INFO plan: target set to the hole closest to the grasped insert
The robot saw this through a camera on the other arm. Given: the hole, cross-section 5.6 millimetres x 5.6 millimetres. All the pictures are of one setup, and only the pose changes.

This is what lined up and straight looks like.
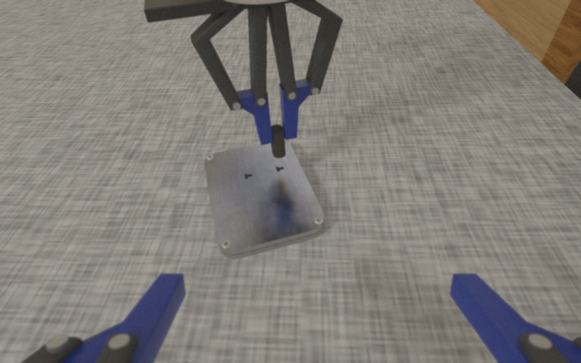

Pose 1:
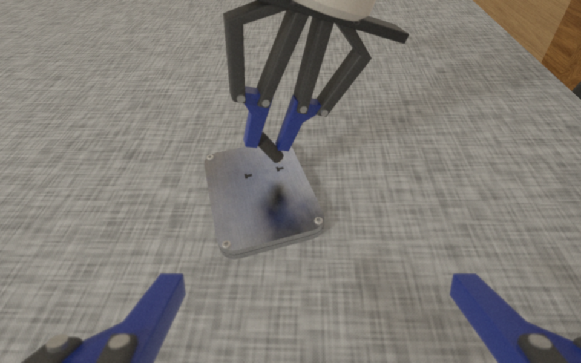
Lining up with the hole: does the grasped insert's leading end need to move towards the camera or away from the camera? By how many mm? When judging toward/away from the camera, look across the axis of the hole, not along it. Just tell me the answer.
away, 4.1 mm
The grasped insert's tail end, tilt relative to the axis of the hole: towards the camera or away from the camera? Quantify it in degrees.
towards, 6°
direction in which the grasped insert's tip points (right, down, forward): [0.51, 0.52, 0.69]

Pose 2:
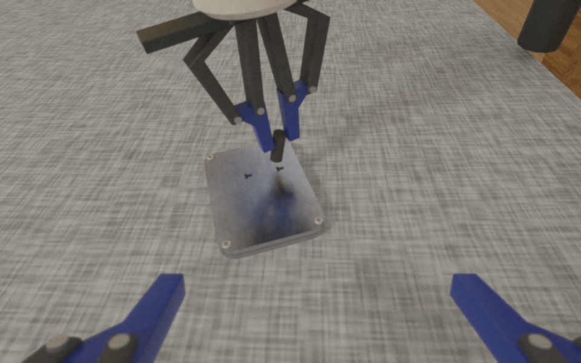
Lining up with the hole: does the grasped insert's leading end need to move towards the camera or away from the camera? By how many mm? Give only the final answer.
away, 0.4 mm
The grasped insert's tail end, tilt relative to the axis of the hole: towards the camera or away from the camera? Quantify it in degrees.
away, 3°
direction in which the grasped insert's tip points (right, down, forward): [-0.14, 0.76, 0.64]

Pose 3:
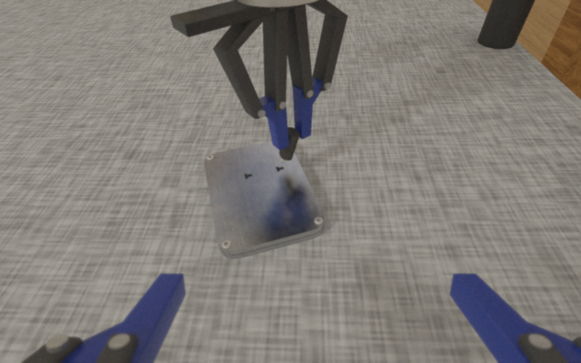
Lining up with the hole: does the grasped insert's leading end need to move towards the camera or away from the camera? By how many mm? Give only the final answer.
away, 0.4 mm
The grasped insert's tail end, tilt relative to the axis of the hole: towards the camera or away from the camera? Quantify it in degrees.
away, 4°
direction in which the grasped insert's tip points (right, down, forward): [-0.26, 0.76, 0.60]

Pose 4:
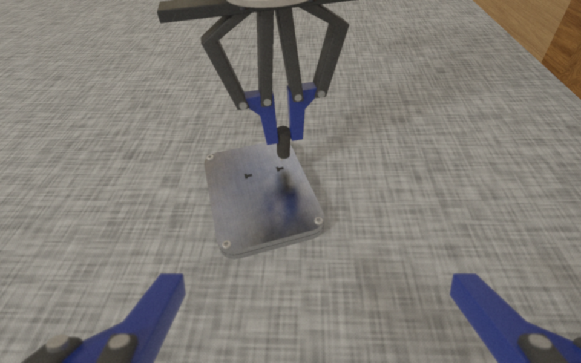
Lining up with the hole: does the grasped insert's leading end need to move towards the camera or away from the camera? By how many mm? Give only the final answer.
towards, 3.9 mm
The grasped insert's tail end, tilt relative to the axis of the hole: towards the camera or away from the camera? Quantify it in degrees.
0°
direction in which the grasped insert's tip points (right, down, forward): [-0.03, 0.72, 0.69]

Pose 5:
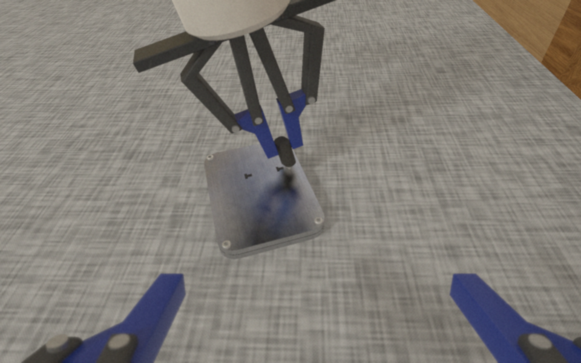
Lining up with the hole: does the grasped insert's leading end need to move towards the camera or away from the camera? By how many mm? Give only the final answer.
towards, 0.8 mm
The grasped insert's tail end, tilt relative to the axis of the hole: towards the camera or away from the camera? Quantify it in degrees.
towards, 2°
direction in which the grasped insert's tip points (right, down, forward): [0.23, 0.67, 0.70]

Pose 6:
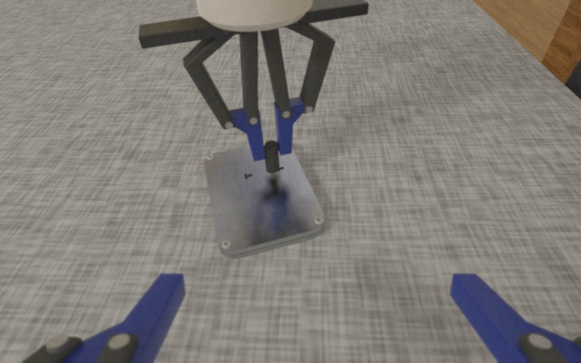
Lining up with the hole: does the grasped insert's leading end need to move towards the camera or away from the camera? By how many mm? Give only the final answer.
away, 3.9 mm
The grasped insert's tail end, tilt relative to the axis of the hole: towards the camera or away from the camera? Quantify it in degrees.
0°
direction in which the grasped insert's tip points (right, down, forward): [0.04, 0.72, 0.69]

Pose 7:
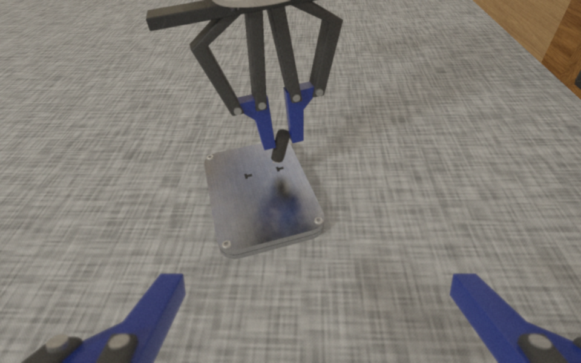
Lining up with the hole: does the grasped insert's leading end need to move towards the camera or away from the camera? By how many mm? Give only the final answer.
away, 1.8 mm
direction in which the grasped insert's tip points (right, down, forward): [-0.21, 0.72, 0.66]
